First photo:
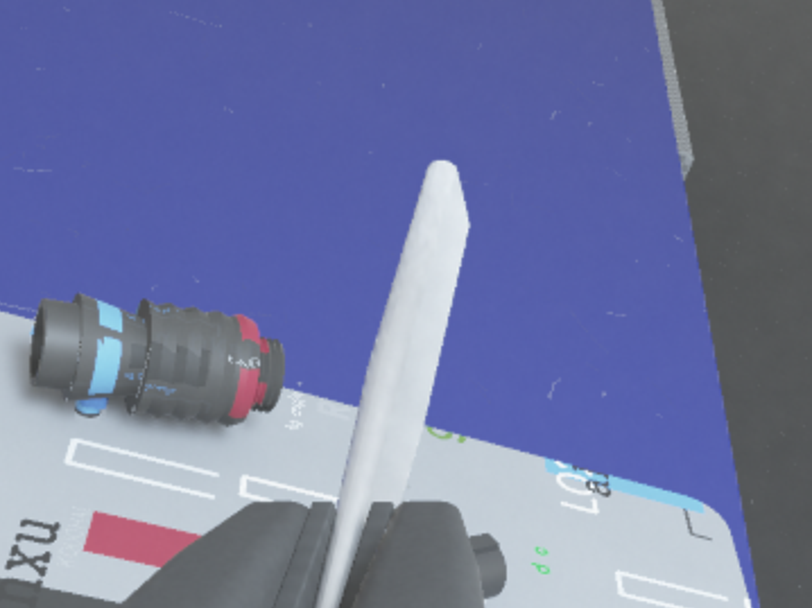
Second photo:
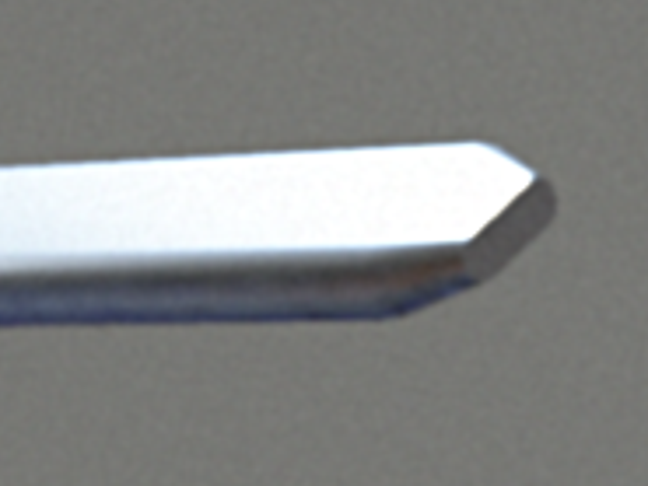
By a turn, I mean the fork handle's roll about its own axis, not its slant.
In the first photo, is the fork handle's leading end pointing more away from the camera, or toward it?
Away

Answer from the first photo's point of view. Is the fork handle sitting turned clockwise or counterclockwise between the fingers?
Counterclockwise
